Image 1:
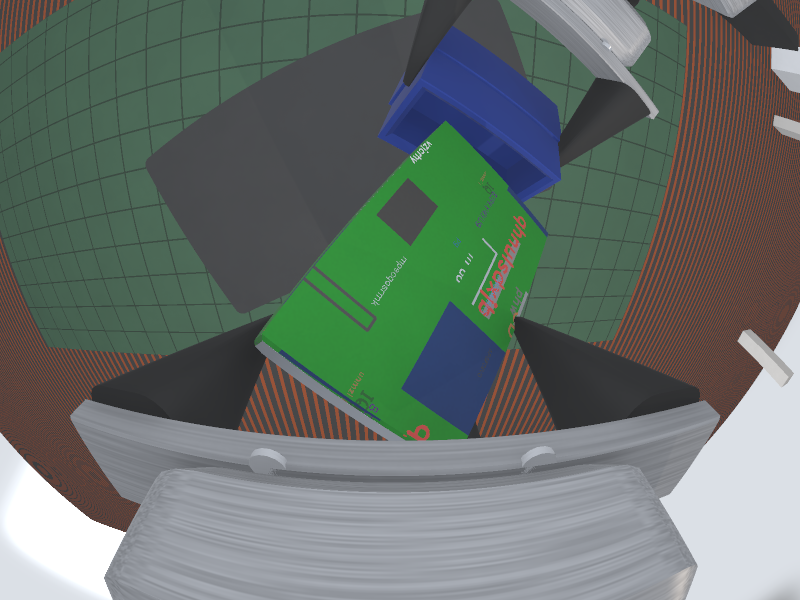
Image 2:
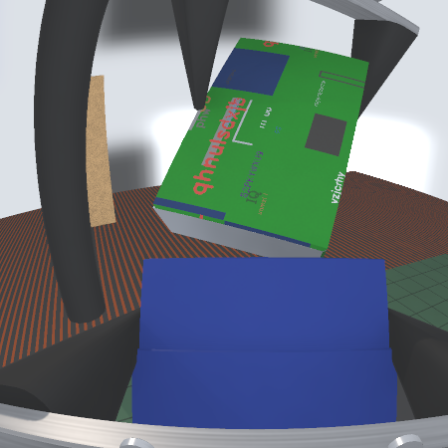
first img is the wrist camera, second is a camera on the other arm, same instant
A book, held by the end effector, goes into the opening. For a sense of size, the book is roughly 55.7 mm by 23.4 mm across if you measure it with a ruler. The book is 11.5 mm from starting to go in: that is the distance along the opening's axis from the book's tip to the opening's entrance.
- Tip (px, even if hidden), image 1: (480, 190)
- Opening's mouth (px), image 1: (471, 155)
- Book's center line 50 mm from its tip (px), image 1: (421, 289)
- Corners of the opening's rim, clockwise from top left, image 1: (424, 93), (546, 179), (504, 205), (391, 136)
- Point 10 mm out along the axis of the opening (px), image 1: (468, 173)
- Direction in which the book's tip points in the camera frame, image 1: [0.48, -0.76, 0.45]
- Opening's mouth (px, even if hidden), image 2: (263, 271)
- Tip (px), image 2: (238, 239)
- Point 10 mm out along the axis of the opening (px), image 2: (263, 241)
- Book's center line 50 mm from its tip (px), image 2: (279, 125)
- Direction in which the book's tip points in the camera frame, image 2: [-0.29, 0.94, -0.16]
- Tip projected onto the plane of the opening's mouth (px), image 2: (238, 273)
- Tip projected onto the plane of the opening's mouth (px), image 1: (483, 169)
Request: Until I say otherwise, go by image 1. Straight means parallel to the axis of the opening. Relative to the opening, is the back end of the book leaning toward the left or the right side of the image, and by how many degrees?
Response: Toward the left side, 15 degrees
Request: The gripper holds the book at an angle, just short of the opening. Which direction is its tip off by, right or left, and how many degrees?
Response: Right, 15 degrees
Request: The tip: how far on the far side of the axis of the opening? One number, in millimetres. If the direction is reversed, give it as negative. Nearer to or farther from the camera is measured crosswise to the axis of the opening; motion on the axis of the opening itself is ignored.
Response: 7
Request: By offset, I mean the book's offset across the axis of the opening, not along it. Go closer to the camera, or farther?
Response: Closer.
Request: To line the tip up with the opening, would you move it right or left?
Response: Left
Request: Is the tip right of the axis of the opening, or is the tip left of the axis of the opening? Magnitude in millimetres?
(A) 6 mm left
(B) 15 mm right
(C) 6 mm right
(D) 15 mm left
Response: C
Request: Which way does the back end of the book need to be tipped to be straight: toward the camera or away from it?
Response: The back end needs to be tipped away from the camera.
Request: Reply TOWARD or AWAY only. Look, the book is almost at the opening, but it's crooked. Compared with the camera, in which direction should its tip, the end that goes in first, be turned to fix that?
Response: TOWARD
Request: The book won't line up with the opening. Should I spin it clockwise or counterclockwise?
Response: Spin it 3° counterclockwise.
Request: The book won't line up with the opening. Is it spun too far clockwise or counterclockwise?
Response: It's spun 3° too far clockwise.
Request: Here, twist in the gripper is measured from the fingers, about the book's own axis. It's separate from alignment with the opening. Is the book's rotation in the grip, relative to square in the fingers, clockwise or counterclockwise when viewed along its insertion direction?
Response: Clockwise
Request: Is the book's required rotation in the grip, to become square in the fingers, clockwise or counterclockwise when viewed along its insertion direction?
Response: Counterclockwise
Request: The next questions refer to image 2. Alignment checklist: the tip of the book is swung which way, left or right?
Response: left
